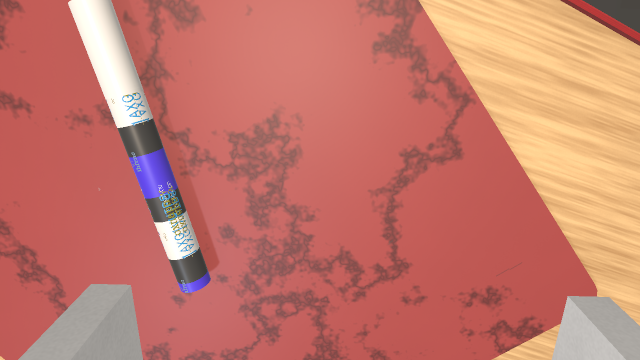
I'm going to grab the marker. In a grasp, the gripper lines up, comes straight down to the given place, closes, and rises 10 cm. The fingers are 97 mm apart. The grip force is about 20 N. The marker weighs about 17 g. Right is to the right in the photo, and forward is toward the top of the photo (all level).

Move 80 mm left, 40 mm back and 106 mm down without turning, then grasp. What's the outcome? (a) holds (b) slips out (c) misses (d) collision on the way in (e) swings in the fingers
a

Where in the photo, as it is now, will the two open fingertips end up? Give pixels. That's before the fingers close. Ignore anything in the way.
(87, 250) and (274, 254)

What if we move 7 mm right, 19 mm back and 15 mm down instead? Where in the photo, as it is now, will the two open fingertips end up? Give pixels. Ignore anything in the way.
(198, 344) and (539, 353)

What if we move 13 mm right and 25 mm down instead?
(221, 268) and (556, 277)

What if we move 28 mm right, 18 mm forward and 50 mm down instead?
(280, 181) and (573, 187)

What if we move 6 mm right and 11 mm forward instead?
(158, 285) and (590, 296)

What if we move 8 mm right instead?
(174, 324) and (591, 336)
